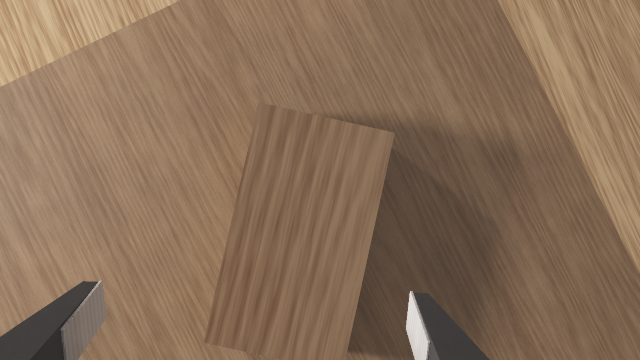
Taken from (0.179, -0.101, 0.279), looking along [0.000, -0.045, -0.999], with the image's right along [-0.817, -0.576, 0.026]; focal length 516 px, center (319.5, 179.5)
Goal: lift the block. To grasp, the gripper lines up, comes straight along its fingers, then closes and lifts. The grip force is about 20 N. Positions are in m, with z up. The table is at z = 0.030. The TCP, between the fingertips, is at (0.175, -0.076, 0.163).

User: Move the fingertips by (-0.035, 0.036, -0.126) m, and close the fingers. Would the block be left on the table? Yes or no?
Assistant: Yes

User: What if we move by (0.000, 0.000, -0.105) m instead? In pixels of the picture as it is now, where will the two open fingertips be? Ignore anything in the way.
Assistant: (201, 251) and (359, 256)

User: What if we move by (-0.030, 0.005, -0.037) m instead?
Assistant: (228, 347) and (456, 354)
